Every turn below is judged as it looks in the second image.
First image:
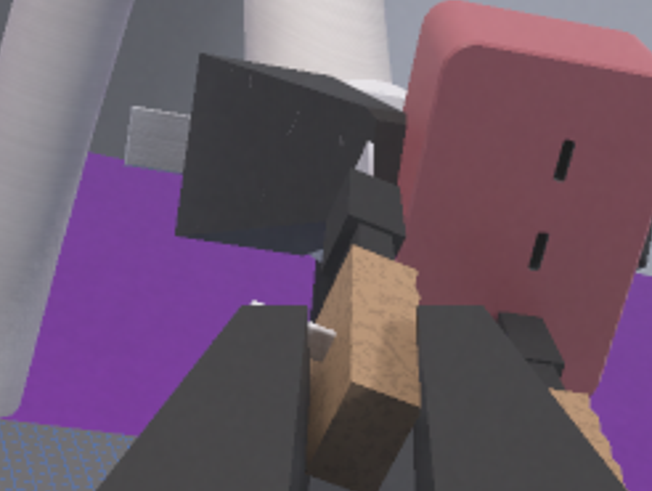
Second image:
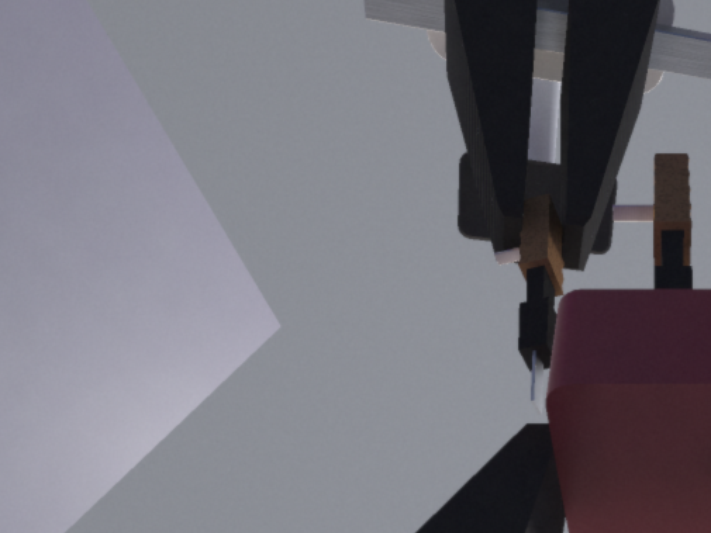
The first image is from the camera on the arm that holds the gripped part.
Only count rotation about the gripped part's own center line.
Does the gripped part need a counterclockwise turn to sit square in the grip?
no
